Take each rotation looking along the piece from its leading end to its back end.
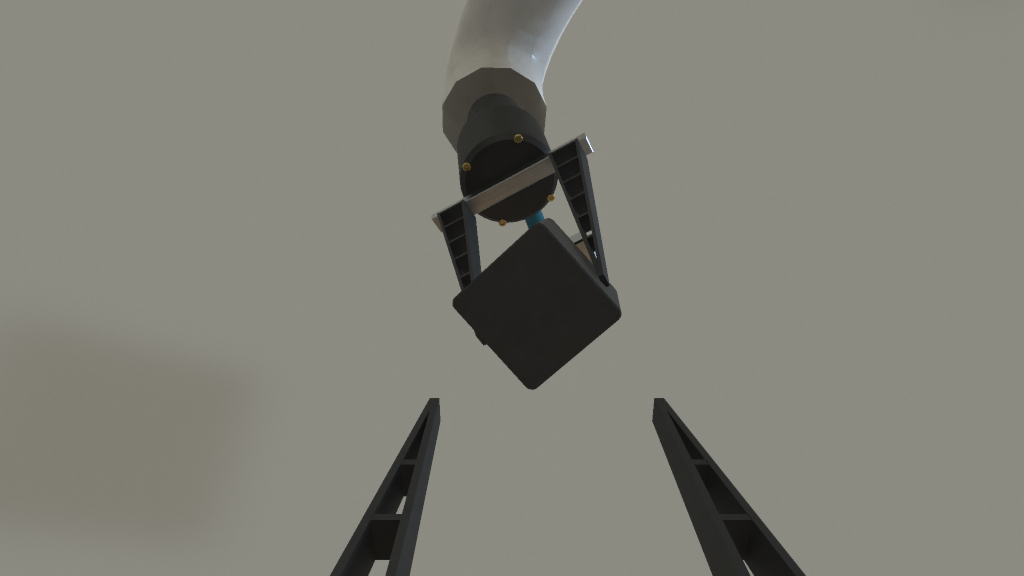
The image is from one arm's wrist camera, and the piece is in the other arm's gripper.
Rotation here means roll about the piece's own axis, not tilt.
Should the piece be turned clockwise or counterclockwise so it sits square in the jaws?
clockwise
